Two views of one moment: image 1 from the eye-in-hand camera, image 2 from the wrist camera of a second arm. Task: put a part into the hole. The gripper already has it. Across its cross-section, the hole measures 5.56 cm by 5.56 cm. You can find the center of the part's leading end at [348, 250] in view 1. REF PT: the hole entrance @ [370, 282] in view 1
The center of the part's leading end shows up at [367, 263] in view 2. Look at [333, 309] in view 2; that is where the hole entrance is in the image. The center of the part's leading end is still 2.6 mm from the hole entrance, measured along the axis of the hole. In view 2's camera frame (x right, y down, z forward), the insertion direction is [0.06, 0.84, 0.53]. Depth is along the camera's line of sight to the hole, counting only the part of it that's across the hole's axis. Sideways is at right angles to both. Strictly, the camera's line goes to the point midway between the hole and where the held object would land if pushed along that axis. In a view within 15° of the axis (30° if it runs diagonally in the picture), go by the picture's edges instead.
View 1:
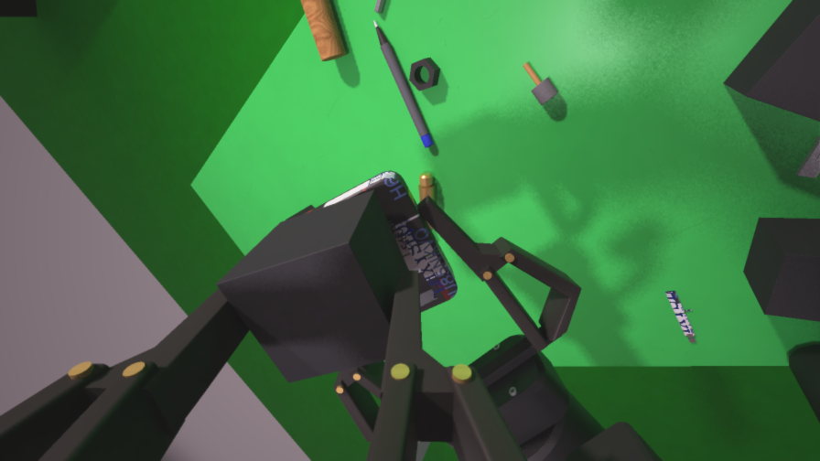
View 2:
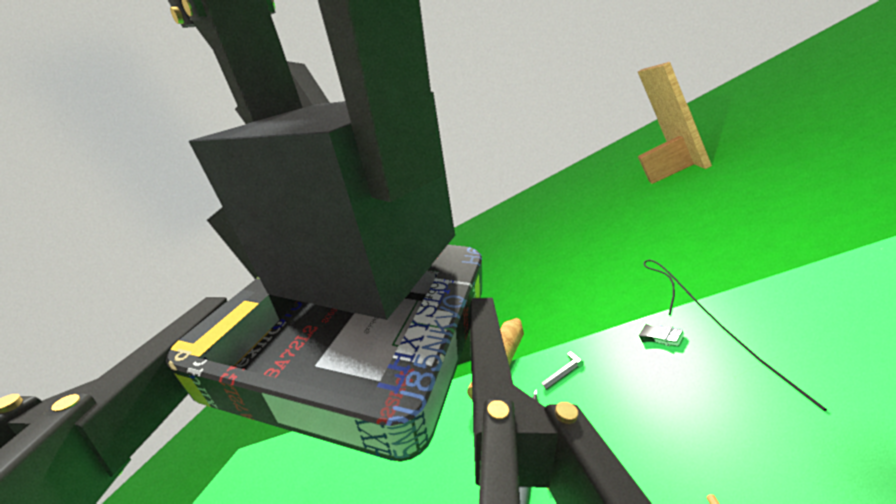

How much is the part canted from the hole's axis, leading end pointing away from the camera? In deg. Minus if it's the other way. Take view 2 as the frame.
-3
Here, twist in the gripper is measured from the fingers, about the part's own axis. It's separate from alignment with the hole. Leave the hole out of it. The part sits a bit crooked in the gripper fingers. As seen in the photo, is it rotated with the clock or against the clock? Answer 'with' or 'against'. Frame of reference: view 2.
against
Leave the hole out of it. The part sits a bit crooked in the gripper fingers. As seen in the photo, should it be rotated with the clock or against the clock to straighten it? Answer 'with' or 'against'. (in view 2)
with
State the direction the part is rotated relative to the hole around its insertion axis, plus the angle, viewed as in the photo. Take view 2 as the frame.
clockwise, 7°
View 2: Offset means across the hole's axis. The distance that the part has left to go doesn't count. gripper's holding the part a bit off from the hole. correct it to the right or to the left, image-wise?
to the left
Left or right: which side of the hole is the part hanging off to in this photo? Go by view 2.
right
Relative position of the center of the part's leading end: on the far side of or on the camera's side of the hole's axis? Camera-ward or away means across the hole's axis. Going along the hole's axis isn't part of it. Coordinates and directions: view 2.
far side
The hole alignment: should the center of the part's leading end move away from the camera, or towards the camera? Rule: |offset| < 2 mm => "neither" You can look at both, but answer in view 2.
towards
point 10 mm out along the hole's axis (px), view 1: [369, 292]
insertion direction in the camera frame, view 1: [-0.03, -0.39, 0.92]
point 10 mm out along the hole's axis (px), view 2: [326, 285]
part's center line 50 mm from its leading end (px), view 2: [325, 128]
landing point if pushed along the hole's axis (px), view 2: [369, 268]
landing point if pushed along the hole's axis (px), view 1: [348, 247]
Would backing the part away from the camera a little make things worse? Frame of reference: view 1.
No
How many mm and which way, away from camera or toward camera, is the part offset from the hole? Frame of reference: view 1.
17.8 mm toward the camera.
